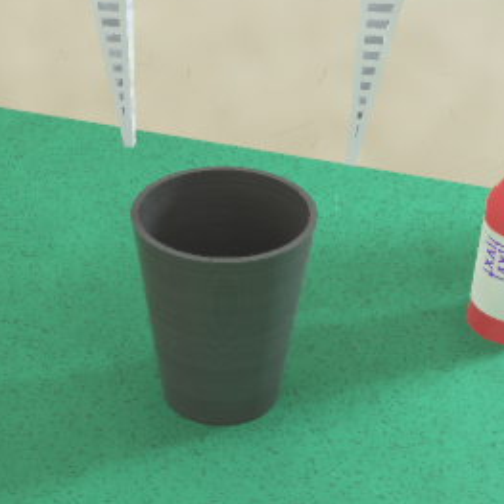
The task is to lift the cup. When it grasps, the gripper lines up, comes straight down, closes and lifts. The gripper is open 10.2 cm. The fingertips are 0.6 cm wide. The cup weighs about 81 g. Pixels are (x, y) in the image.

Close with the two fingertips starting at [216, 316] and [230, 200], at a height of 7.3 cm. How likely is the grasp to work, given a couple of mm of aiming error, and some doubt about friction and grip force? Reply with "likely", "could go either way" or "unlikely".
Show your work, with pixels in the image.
Way in: a finger hits the cup at [210, 262].
Answer: unlikely
